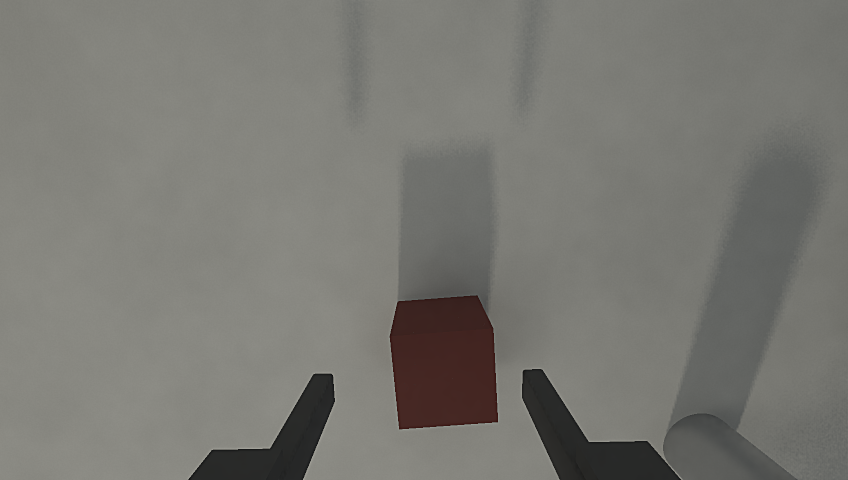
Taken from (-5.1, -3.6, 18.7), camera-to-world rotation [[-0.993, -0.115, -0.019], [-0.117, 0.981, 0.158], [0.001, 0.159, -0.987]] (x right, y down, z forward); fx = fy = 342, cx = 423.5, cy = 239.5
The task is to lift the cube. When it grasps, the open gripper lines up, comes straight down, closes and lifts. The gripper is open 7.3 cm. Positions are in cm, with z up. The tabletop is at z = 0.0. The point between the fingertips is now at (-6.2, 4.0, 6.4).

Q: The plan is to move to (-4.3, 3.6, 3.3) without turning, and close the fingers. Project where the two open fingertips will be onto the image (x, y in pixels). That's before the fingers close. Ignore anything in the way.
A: (313, 337) and (465, 334)

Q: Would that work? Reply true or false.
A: false

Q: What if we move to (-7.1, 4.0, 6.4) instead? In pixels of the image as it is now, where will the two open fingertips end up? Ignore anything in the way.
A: (358, 388) and (544, 384)

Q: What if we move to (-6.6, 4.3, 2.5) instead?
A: (362, 347) and (507, 344)

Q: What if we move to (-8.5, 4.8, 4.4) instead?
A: (396, 382) and (557, 378)

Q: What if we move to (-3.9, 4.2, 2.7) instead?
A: (307, 342) and (454, 339)

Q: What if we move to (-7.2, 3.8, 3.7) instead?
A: (371, 351) and (527, 348)

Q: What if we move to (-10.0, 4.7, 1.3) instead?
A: (428, 350) and (562, 347)

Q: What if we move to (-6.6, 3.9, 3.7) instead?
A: (358, 352) and (514, 349)

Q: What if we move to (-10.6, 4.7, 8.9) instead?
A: (448, 466) and (673, 461)
